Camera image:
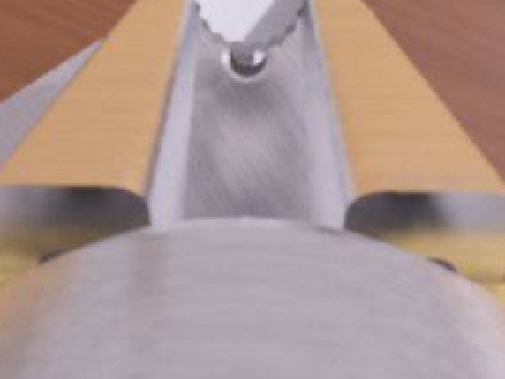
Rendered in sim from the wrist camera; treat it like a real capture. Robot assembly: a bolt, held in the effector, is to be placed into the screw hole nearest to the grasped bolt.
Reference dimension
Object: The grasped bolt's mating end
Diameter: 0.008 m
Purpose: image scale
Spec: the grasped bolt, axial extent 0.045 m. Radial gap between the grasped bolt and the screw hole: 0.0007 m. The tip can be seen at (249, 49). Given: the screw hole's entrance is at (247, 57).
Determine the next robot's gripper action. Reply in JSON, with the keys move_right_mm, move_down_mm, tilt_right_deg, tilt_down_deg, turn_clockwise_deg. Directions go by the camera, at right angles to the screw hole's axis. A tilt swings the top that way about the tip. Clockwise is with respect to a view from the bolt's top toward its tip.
{"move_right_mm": -0.4, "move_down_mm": -0.3, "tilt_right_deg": 0, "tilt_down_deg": 0, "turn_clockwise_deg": 0}
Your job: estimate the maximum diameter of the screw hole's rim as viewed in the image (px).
38
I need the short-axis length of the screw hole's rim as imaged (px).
37
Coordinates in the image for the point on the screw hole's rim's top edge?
(247, 39)
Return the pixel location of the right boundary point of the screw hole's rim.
(266, 57)
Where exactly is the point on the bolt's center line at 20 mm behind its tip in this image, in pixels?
(249, 28)
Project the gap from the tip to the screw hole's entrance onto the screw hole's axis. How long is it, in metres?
Can't tell exactly from nearly end-on: about 0.0020 to 0.0220 m. A side view would settle it.
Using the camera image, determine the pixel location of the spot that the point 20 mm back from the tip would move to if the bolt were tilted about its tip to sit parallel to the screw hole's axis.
(249, 28)
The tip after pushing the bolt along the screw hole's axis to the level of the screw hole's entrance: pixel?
(248, 59)
